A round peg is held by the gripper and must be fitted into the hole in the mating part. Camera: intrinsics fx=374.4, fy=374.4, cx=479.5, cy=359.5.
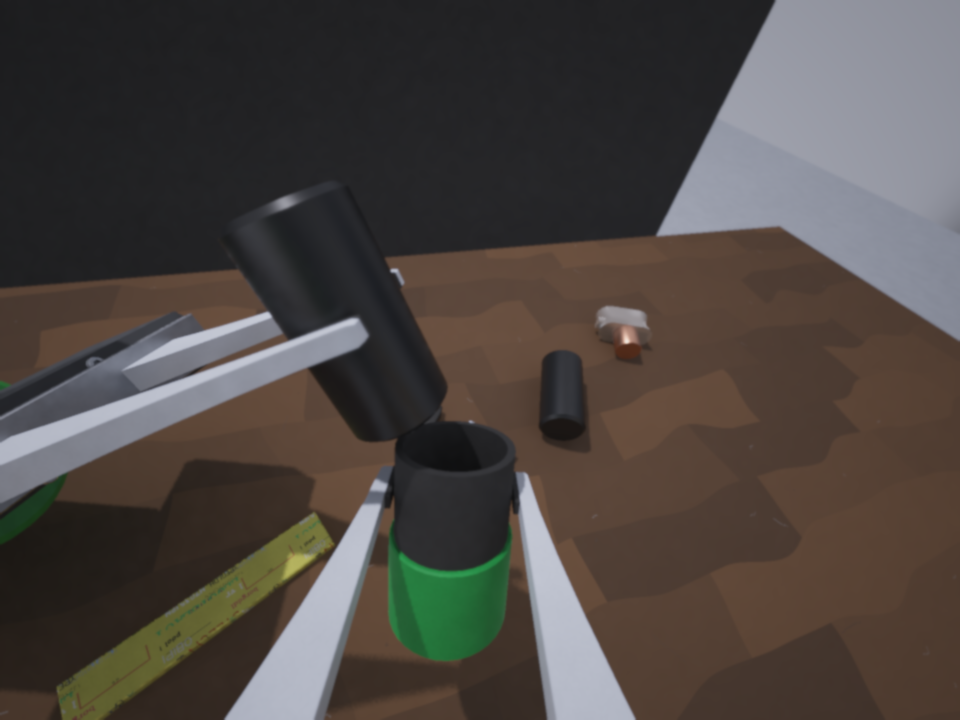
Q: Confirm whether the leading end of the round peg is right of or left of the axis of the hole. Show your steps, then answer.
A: Tip at (403, 409), hole at (455, 444)
Gap along the axis ≈ 10.1 mm
Pushed straight in, it lands at (402, 439)
Its miss has a component of 53.3 px left
Scale that way ≈ 3.19 px/mm
Offset = 53.3 / 3.19 = 16.7 mm
So: Left
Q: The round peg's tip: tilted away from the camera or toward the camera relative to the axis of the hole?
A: Away
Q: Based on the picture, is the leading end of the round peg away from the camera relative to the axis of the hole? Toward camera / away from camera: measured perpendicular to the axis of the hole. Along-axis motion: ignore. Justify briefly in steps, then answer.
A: Tip at (403, 409), hole at (455, 444)
Gap along the axis ≈ 10.1 mm
Pushed straight in, it lands at (402, 439)
Its miss has a component of 4.8 px away from the camera
Scale that way ≈ 1.43 px/mm
Offset = 4.8 / 1.43 = 3.4 mm
So: Yes
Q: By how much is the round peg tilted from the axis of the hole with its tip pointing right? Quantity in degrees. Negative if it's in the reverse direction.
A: 26
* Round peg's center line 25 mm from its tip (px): (363, 342)
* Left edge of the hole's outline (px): (403, 444)
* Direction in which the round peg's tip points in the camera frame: [0.36, 0.82, 0.45]
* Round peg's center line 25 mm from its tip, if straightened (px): (404, 330)
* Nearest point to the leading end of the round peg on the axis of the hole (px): (457, 414)
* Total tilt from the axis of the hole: 29°
